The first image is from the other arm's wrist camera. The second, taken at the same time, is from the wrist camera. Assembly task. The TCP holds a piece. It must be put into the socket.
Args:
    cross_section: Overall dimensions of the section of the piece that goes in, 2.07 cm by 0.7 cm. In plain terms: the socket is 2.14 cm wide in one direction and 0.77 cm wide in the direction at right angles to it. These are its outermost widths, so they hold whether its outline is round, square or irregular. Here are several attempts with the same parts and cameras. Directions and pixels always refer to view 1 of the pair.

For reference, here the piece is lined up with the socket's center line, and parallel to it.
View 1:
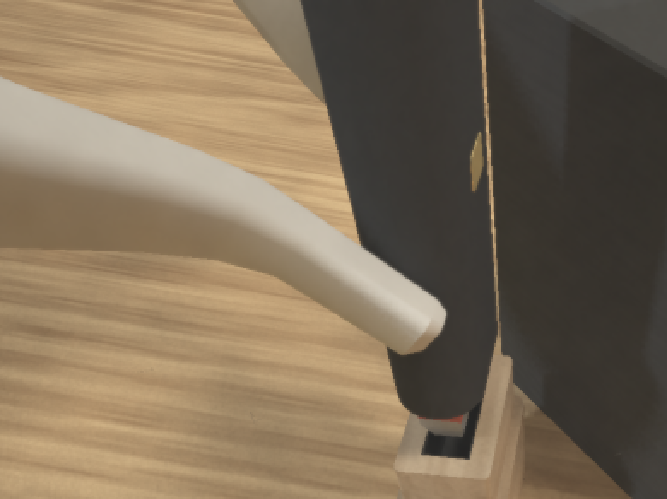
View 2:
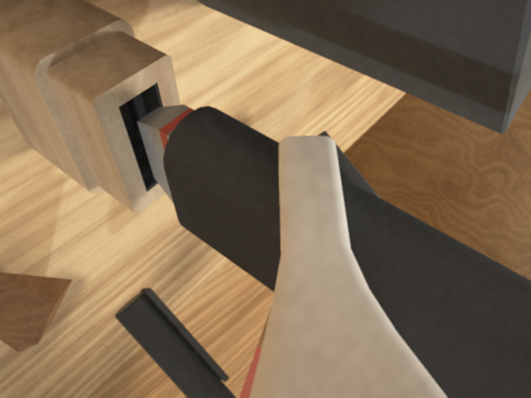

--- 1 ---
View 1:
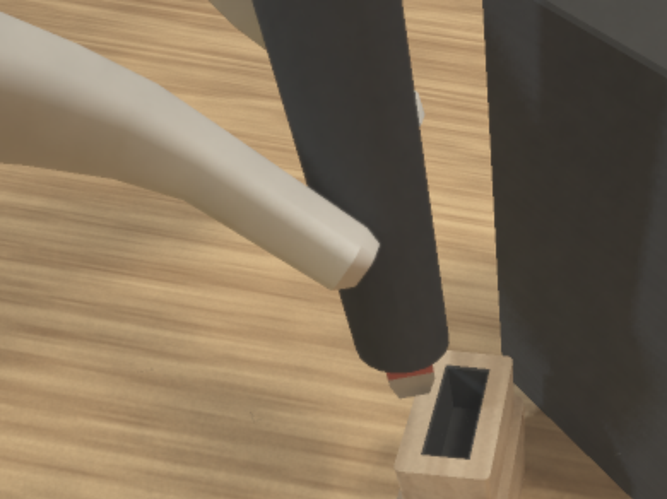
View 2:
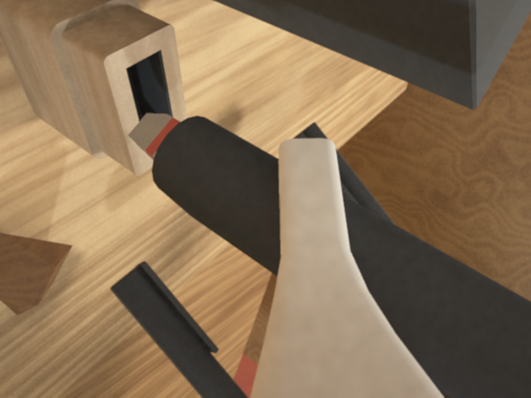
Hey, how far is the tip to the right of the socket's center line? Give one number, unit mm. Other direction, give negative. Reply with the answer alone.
-7.2
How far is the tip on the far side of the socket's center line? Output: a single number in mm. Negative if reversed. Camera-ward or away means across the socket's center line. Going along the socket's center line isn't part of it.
+2.9
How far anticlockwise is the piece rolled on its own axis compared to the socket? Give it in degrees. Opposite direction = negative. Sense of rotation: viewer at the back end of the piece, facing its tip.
+23
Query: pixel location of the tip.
[406, 365]
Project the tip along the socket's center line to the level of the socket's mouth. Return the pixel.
[415, 403]

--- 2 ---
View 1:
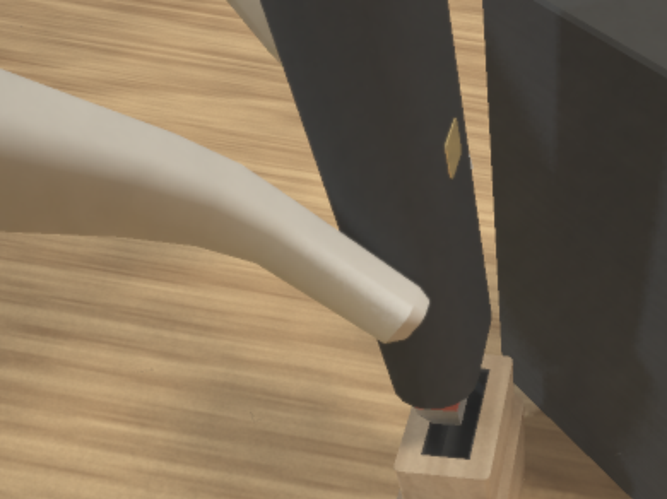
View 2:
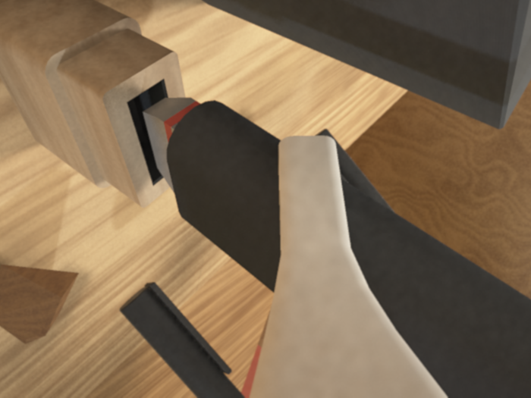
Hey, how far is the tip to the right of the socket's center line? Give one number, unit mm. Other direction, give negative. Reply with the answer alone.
0.0
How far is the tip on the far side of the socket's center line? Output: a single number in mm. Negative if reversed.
+2.2
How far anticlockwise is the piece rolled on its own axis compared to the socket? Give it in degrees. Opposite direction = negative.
0
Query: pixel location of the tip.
[454, 393]
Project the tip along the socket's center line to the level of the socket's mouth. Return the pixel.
[455, 401]

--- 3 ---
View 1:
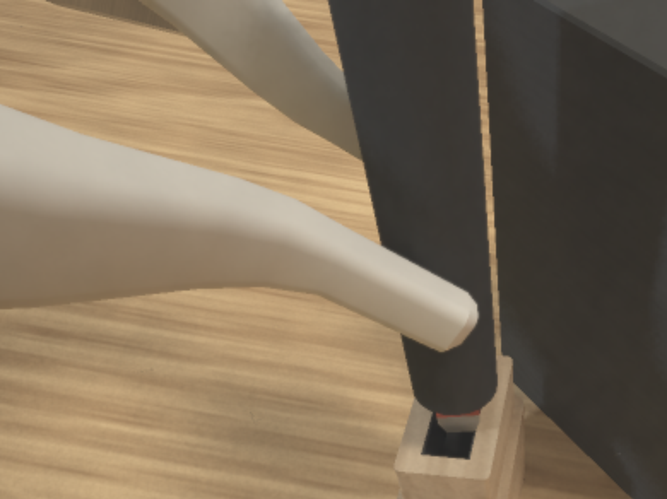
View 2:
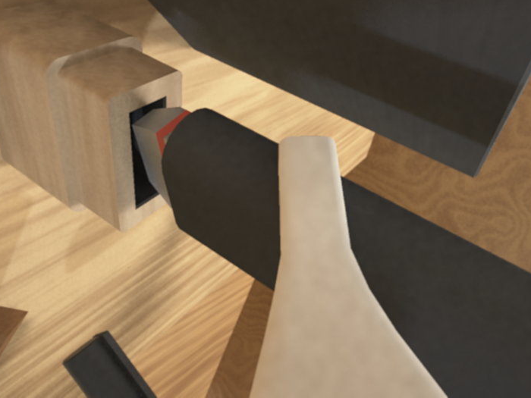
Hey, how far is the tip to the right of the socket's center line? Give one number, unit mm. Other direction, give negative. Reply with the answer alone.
+0.7
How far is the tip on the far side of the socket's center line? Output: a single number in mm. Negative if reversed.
+1.8
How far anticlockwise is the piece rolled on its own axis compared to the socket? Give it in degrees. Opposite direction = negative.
+13
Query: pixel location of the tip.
[460, 401]
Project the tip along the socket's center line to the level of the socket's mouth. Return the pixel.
[460, 401]

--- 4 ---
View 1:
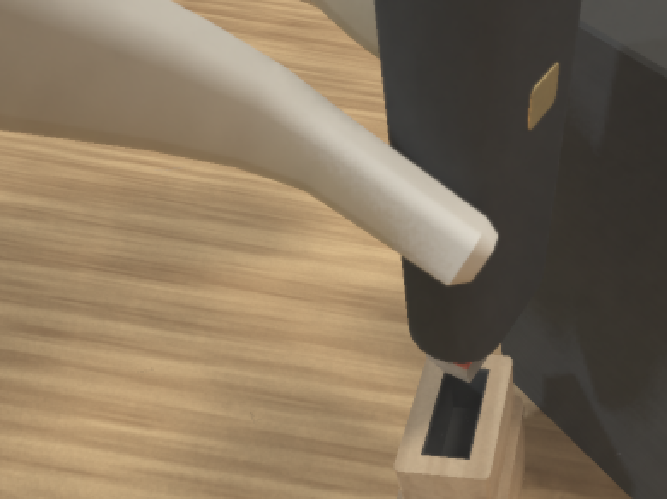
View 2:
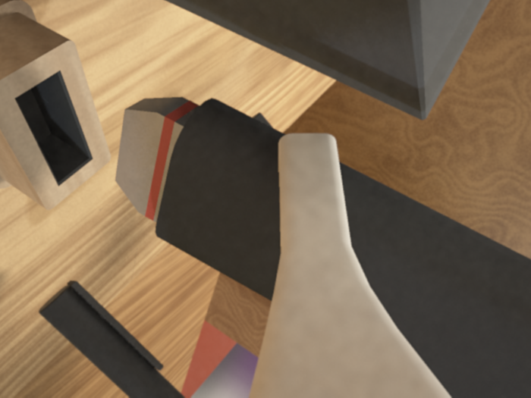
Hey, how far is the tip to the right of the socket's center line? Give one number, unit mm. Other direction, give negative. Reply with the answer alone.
+4.8
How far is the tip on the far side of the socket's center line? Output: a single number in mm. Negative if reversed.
+1.7
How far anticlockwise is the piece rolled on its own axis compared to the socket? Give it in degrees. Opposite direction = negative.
-18
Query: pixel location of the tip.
[477, 346]
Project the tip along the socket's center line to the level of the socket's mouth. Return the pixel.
[482, 400]
